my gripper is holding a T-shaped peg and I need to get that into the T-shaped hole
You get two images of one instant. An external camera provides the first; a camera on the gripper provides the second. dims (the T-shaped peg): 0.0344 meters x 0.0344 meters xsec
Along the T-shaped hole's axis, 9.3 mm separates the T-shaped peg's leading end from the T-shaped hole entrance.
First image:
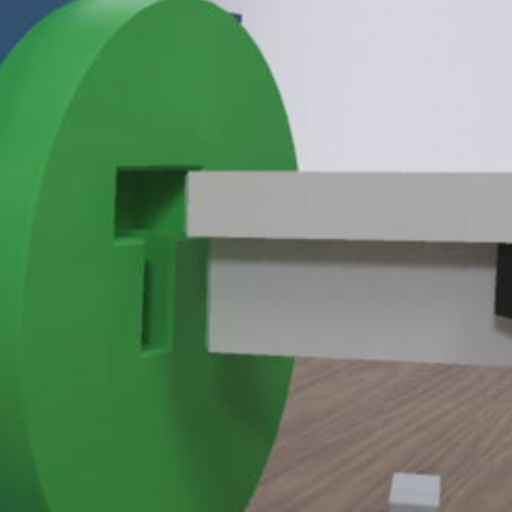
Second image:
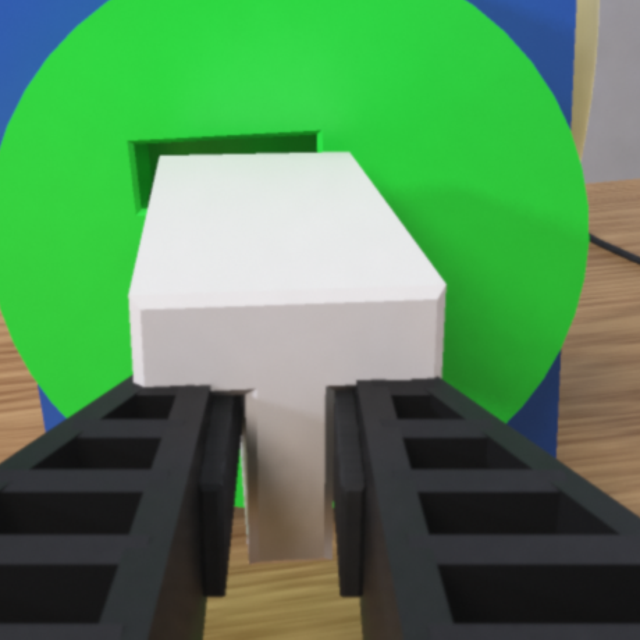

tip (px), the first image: [214, 262]
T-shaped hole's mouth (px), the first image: [160, 260]
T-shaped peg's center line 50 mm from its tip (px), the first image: [466, 269]
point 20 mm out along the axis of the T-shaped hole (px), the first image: [252, 267]
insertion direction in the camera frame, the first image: [-0.87, -0.04, 0.49]
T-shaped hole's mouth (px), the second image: [232, 227]
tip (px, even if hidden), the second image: [256, 242]
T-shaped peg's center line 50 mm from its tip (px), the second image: [275, 349]
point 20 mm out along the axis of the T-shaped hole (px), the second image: [224, 264]
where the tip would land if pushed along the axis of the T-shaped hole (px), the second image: [258, 226]
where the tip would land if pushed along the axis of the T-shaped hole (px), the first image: [172, 259]

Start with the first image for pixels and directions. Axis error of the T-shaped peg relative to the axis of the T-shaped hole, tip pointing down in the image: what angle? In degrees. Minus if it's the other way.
3

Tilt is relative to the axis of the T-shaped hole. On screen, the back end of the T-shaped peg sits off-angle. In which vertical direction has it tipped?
Up

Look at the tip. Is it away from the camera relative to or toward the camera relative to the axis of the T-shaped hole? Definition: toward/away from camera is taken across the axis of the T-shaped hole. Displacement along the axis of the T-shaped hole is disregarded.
away

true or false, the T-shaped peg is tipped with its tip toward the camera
true

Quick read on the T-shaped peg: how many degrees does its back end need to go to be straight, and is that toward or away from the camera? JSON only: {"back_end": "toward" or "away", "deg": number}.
{"back_end": "toward", "deg": 5}

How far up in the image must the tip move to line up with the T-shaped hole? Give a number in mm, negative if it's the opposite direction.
-0.4
